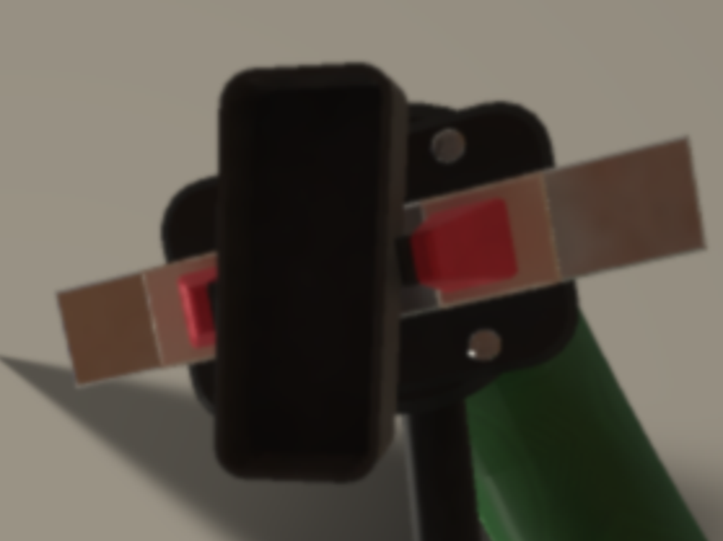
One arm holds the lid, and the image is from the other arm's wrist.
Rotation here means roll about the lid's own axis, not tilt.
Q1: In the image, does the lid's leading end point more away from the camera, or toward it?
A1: Toward
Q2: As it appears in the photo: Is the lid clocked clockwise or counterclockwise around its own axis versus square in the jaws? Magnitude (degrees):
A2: 13° clockwise
